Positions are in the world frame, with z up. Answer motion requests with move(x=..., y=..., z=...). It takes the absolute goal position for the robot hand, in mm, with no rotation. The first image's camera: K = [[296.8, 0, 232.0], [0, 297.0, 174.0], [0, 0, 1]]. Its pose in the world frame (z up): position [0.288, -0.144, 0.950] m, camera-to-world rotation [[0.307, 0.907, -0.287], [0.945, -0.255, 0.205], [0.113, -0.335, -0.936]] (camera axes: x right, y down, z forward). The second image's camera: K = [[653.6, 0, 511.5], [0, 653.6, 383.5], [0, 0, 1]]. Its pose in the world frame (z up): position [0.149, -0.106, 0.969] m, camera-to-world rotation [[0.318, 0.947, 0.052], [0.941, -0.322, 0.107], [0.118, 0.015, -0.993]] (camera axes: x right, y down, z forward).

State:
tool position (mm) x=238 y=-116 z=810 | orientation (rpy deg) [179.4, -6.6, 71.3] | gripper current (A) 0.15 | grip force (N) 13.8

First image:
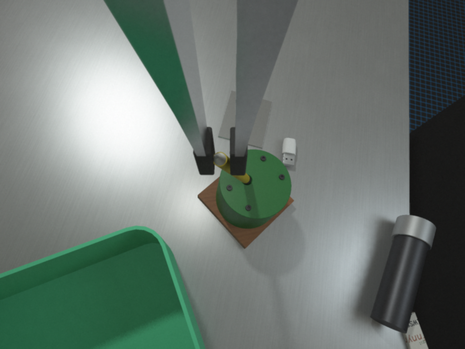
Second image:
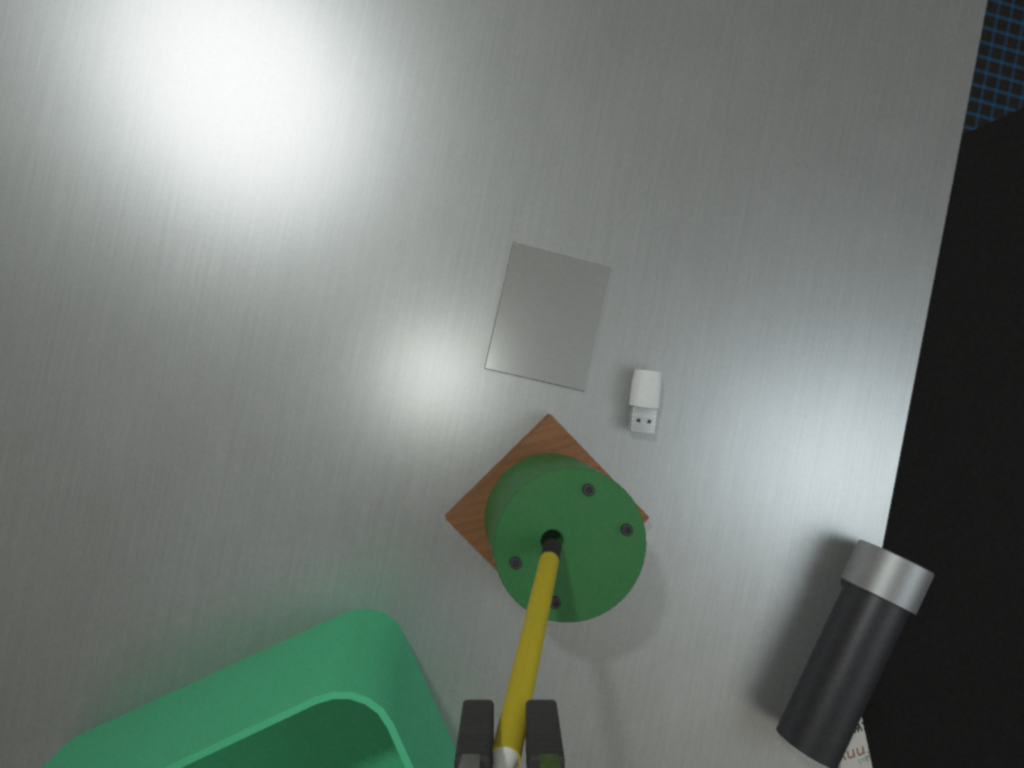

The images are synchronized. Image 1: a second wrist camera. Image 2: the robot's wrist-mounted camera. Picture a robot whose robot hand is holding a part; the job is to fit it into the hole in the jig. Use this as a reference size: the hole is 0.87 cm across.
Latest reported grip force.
13.8 N

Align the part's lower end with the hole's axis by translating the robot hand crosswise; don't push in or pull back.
move(x=237, y=-115, z=810)
